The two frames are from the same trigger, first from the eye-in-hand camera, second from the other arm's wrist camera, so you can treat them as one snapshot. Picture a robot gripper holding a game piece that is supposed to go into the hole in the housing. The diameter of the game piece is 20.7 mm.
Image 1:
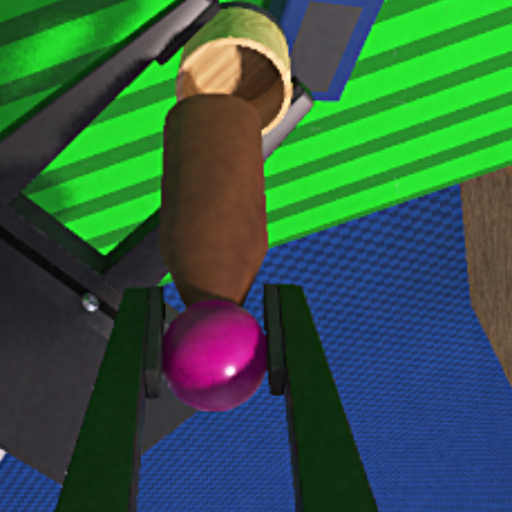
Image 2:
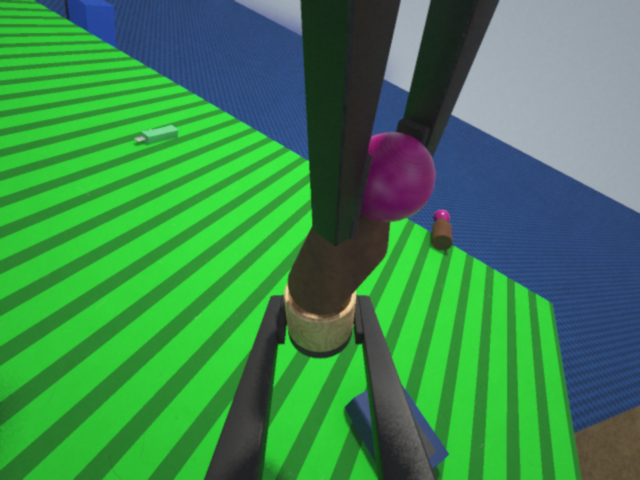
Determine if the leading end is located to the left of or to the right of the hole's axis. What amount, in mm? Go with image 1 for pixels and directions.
Left, 4 mm

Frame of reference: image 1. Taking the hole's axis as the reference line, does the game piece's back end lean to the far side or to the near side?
Far side

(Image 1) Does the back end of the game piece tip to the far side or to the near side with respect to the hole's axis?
Far side

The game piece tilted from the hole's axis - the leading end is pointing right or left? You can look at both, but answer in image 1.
Left

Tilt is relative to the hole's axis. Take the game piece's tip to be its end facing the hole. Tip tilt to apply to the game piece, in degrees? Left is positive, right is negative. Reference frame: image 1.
-5°

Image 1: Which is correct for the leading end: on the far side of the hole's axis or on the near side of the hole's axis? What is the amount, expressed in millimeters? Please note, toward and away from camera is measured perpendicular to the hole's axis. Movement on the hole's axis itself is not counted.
Far side, 3 mm

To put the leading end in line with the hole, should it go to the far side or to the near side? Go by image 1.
Near side
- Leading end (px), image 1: x=212, y=123
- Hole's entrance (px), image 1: x=233, y=92
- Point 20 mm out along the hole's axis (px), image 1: x=230, y=137
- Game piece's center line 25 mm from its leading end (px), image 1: x=213, y=222
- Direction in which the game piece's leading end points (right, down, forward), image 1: [-0.03, -0.80, 0.61]
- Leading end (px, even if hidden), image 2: x=317, y=285
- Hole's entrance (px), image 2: x=320, y=291
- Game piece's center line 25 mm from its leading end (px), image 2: x=344, y=245
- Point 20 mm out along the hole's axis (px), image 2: x=320, y=251
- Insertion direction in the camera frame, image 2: [0.00, 0.75, 0.66]
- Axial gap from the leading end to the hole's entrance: 9 mm
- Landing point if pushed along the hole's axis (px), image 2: x=317, y=302
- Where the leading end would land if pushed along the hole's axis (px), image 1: x=214, y=103

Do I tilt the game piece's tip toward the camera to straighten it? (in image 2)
Yes.

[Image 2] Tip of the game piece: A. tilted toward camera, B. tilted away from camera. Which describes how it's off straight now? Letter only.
B

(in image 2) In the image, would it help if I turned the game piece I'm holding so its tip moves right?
Yes

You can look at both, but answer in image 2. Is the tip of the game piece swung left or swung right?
It's swung left.
